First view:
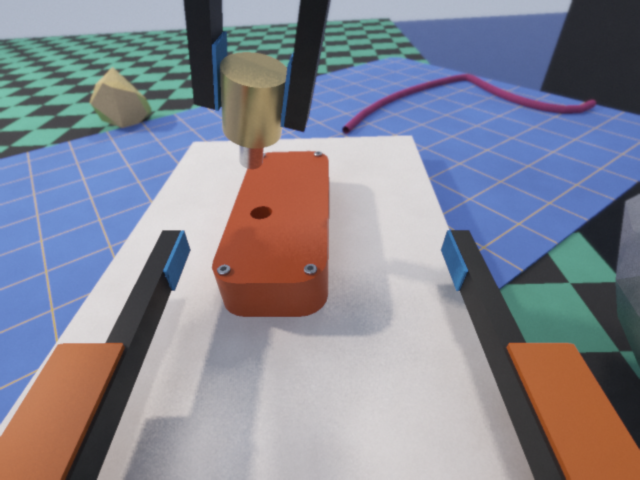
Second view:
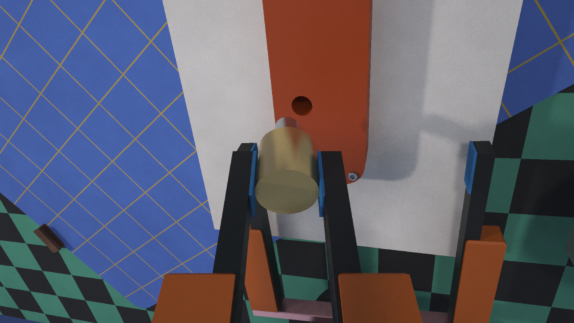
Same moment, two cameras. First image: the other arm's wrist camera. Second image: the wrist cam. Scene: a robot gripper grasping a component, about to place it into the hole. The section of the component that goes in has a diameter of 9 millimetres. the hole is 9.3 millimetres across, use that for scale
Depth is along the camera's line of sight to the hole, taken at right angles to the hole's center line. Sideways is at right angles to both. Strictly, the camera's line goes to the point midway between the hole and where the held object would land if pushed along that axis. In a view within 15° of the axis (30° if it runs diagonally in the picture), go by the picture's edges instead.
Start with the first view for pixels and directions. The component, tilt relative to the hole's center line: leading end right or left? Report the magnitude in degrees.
left, 10°
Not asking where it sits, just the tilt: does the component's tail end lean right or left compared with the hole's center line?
right
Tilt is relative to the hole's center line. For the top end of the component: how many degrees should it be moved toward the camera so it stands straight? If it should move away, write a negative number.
-15°
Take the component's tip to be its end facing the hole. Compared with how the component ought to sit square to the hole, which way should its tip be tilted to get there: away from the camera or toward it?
Toward it
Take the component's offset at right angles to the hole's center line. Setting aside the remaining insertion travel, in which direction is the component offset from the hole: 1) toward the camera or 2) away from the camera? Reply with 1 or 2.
2
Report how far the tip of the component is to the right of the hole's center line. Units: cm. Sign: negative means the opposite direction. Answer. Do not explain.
0.0
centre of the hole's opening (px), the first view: (261, 212)
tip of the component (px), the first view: (250, 161)
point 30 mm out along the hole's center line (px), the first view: (248, 145)
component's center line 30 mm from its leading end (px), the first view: (254, 87)
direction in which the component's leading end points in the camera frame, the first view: [-0.18, 0.60, 0.78]
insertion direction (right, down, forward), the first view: [0.05, 0.76, 0.65]
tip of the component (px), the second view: (287, 125)
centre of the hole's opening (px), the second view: (301, 106)
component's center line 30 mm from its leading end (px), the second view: (287, 180)
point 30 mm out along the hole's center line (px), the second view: (284, 137)
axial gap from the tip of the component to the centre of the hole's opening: 2.3 cm
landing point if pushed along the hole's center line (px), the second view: (300, 103)
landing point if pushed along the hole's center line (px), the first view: (260, 210)
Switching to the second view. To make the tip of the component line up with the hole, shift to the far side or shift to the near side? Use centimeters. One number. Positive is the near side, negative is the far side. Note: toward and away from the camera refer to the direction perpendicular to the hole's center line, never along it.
-0.1
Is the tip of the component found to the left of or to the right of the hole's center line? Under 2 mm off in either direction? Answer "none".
none
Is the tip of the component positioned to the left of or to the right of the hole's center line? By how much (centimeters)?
left, 0.1 cm
